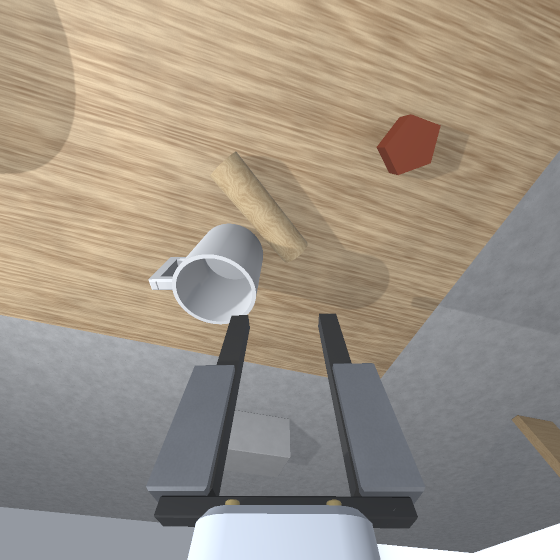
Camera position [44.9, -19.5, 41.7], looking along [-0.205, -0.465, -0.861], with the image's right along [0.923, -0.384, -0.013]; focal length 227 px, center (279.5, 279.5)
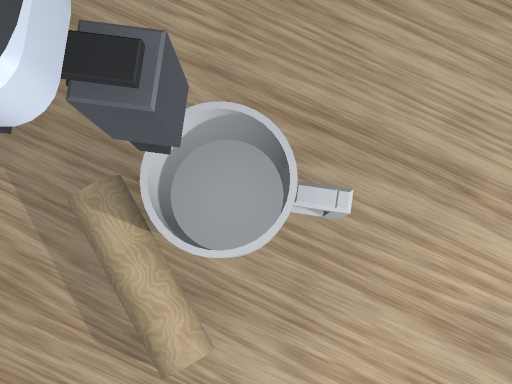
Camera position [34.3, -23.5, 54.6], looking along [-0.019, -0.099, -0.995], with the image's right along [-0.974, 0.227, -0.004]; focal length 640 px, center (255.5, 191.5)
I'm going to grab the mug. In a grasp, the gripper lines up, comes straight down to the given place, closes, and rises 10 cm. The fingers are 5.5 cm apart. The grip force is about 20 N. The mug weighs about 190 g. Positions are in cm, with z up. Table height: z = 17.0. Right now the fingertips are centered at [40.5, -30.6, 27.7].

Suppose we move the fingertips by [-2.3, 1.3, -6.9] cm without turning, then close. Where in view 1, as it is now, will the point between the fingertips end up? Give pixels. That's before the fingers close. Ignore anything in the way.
[258, 274]

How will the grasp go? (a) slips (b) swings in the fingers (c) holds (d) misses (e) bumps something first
c
